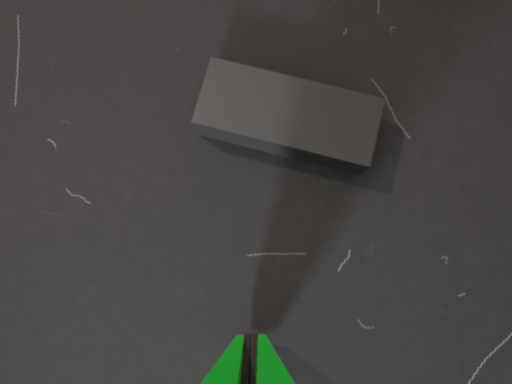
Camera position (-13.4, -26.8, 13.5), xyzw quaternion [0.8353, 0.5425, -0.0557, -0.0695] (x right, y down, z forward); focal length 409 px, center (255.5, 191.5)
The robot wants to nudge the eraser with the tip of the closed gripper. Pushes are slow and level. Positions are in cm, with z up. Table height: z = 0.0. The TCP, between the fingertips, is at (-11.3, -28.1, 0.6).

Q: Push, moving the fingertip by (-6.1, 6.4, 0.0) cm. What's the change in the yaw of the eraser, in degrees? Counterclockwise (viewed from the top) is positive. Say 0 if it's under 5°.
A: 47
